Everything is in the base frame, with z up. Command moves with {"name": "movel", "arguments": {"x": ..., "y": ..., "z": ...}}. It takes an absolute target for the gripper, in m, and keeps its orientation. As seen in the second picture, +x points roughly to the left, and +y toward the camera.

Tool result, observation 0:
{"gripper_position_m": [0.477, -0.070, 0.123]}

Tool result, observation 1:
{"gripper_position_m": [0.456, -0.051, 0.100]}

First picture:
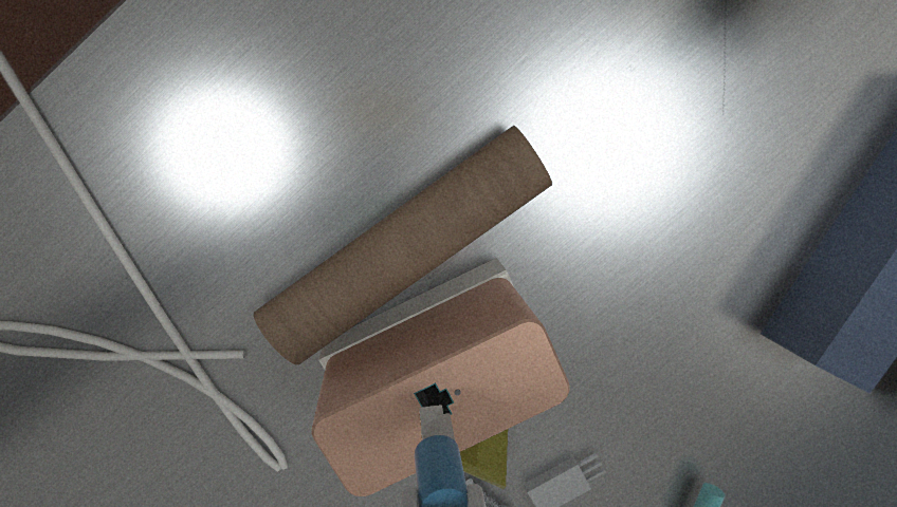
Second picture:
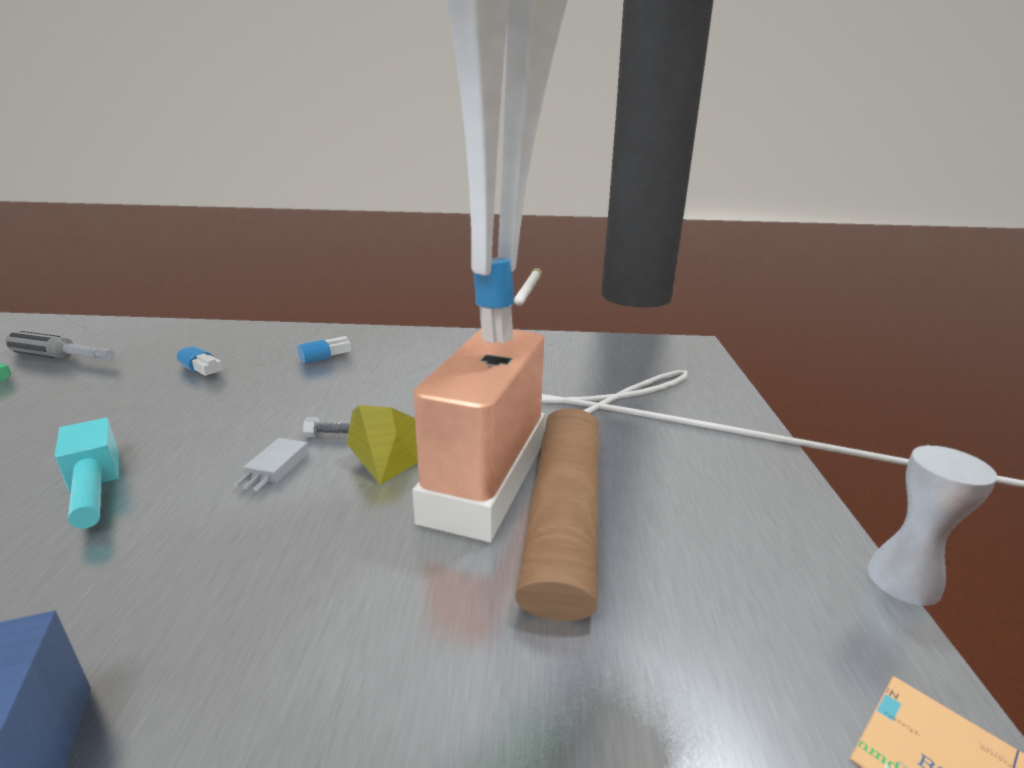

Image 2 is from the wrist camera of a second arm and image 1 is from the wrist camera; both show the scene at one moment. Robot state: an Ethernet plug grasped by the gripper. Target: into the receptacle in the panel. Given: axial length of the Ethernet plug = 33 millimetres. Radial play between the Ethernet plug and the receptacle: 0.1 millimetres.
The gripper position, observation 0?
[0.477, -0.070, 0.123]
